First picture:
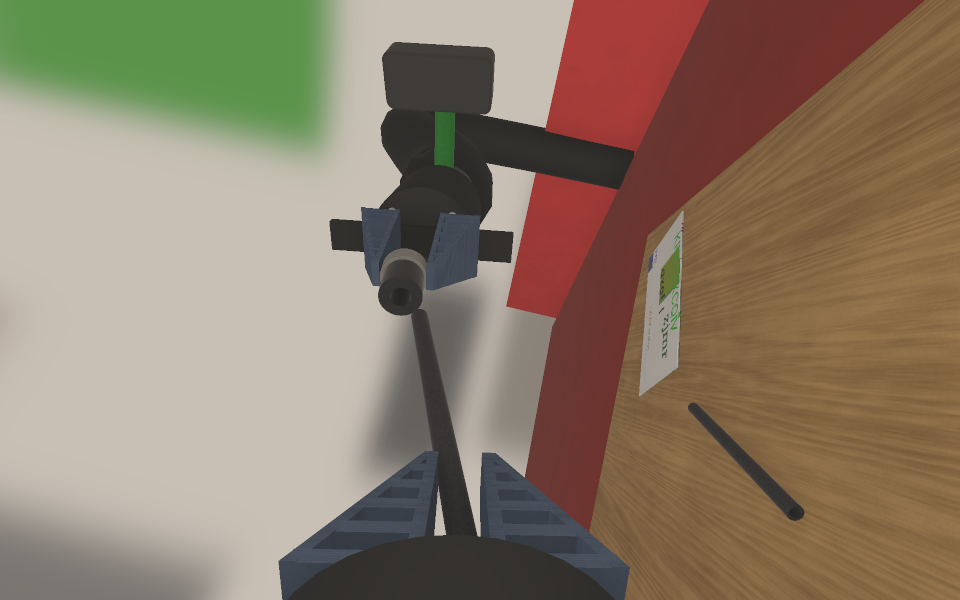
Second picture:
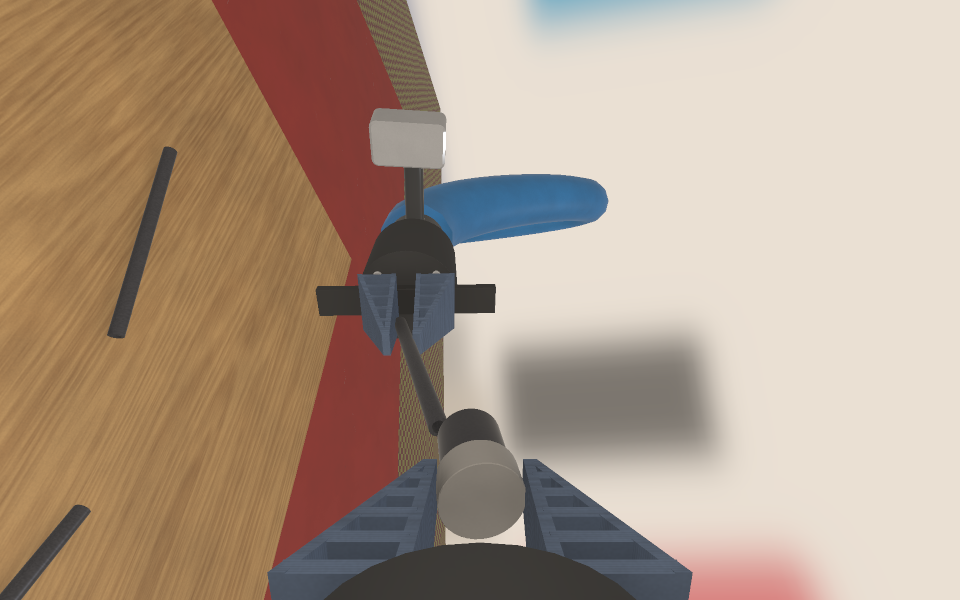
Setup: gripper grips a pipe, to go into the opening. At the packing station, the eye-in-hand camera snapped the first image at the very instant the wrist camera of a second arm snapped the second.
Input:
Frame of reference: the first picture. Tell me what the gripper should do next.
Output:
Swing the pipe's back end 8° left, pivoting on its tip. Shift the pipe 9 mm left and 2 mm closer to the camera. Then guide it straight in.
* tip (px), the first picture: [419, 316]
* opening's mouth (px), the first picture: [400, 297]
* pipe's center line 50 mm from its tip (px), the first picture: [434, 392]
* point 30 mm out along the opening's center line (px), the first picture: [393, 333]
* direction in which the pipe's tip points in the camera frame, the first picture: [-0.21, -0.46, 0.86]
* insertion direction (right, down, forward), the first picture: [-0.07, -0.47, 0.88]
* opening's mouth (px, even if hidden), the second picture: [468, 436]
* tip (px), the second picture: [438, 426]
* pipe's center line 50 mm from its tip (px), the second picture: [416, 367]
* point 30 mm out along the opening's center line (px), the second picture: [459, 391]
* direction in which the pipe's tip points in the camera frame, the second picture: [0.28, 0.26, -0.93]
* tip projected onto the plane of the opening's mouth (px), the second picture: [440, 446]
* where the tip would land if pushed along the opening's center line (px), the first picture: [420, 303]
